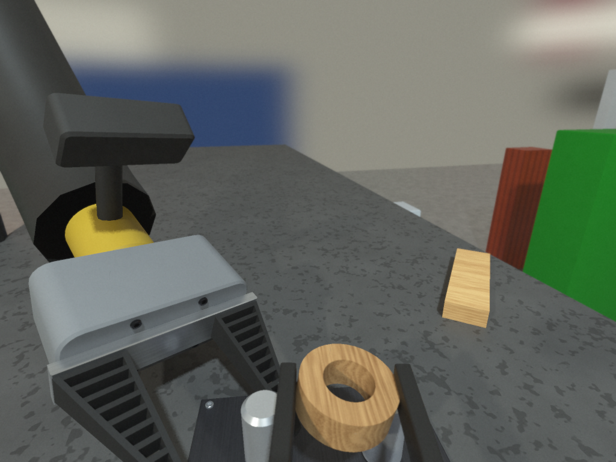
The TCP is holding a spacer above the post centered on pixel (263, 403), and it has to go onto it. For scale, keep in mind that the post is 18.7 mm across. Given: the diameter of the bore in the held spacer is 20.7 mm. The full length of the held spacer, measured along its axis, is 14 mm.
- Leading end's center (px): (342, 404)
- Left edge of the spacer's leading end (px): (294, 399)
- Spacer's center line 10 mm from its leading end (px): (347, 386)
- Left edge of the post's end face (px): (245, 404)
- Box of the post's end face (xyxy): [245, 390, 280, 418]
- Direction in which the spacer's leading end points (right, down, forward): [-0.15, 0.91, 0.39]
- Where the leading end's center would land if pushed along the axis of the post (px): (342, 413)

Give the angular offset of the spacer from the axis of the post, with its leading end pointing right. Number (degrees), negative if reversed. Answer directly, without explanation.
-9

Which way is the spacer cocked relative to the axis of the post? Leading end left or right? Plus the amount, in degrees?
Left, 9 degrees

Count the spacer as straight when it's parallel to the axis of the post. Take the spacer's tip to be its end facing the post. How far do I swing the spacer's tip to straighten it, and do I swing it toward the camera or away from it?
3°, toward the camera

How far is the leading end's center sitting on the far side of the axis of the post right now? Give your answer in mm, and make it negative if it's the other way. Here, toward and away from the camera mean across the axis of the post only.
-5.5

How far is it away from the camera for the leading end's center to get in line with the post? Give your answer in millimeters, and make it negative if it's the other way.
5.5
